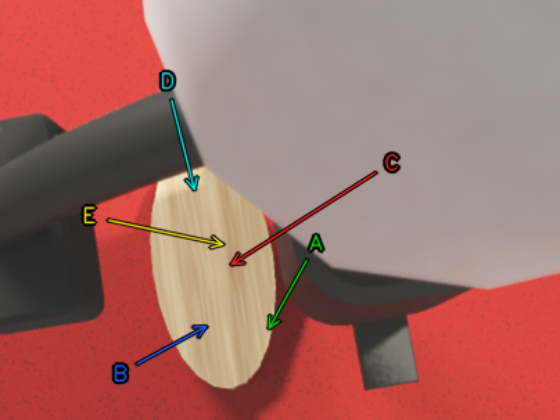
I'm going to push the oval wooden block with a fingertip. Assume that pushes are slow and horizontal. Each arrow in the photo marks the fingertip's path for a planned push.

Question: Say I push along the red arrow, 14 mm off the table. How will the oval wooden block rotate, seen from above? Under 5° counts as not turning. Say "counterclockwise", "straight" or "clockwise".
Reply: straight
